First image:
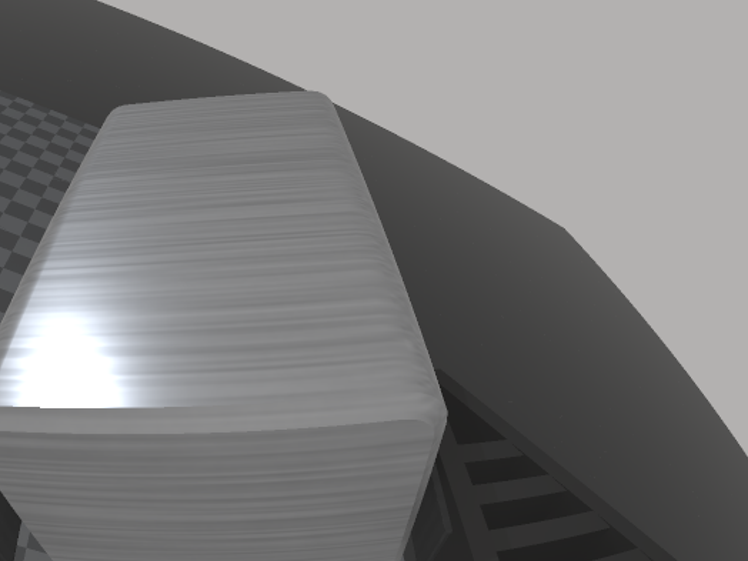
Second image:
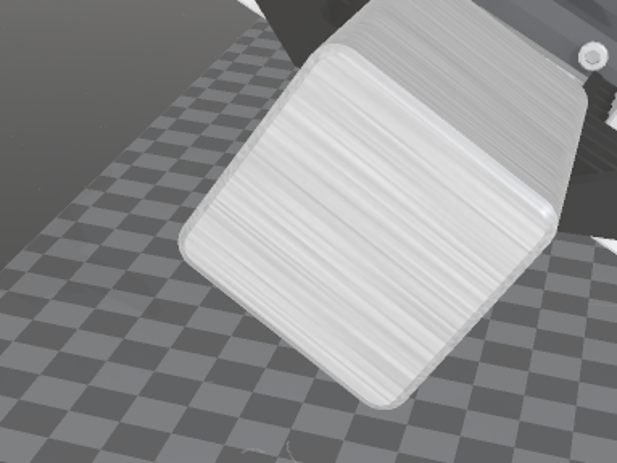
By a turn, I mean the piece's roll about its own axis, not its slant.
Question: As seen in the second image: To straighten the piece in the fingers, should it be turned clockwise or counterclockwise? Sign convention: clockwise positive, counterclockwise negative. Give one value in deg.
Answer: -4
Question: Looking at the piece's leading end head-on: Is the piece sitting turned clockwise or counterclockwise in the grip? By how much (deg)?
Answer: 4° clockwise
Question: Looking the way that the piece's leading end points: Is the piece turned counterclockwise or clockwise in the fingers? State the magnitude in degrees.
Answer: 4° counterclockwise
